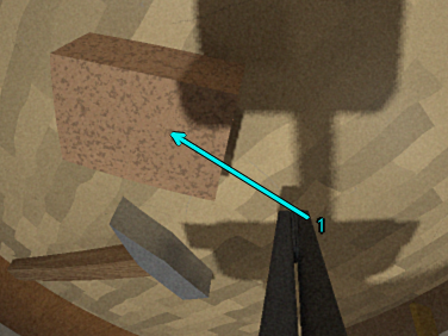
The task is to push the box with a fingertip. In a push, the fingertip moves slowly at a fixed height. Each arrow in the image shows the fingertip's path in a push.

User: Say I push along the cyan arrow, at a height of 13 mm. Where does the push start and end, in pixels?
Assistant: From (307, 217) to (173, 134)

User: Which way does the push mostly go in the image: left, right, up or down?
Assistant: left

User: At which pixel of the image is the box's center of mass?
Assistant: (144, 113)

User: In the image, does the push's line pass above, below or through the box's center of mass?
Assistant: Through it

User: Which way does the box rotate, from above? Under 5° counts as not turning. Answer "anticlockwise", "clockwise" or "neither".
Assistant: neither
